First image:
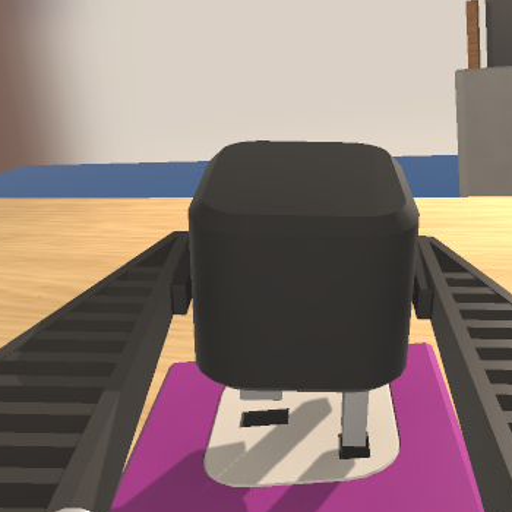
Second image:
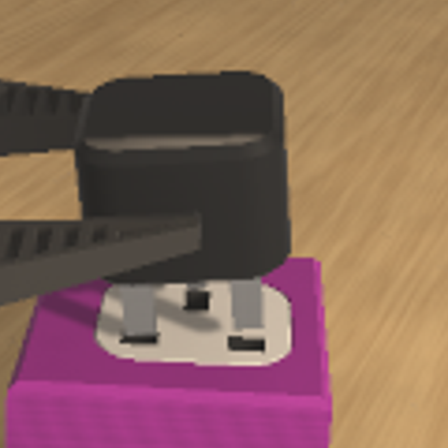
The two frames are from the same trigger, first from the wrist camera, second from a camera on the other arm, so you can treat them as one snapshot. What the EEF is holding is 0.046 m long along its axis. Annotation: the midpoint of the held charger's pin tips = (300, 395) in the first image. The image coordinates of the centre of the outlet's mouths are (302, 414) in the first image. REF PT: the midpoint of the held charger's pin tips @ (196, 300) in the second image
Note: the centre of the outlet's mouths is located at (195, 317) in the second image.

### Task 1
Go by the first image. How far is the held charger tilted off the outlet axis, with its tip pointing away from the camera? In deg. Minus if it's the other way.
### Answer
8

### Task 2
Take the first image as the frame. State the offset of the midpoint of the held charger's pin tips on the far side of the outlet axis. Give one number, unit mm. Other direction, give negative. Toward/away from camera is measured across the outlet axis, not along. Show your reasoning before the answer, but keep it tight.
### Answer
The first image: tip at (300, 395), outlet at (302, 414)
The second image: tip at (196, 300), outlet at (195, 317)
Let g be the gap along the axis, d the offset away from the first image's camera, and s the offset to the right in the first image
s ≈ 0.0 mm
In the first image it looks 3.5 mm out along the axis: 0.85 g + 0.53 d = 3.5
In the second image it looks 0.0 mm across the axis (right is positive): 1.0 d + 0.08 s = 0.0
Solving: g = 4.1 mm, d = 0.0 mm
Final answer: 0.0

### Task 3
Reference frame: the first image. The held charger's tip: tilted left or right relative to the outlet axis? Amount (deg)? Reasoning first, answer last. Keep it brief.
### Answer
Tip at (300, 395)
30 mm back along its center line: (303, 256)
If it were straight, that would be at (283, 249)
The difference has a component of 18.2 px right
At about 5.57 px/mm, that's 18.2 / 5.57 = 3.3 mm
Its back end leans asin(3.3 / 30) = 6° that way, so its tip points left
Final answer: 6° left
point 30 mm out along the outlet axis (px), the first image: (286, 270)
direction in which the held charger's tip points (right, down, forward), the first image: [-0.02, 0.93, 0.37]
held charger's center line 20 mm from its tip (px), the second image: (189, 219)
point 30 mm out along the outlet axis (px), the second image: (203, 187)
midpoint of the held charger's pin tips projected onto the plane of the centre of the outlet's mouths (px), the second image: (195, 317)
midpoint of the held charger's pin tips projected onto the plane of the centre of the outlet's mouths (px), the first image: (302, 414)

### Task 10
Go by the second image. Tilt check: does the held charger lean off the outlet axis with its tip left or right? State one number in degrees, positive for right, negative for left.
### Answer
7

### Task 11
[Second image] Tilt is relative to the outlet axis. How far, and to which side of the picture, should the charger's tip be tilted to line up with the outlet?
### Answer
7° to the left
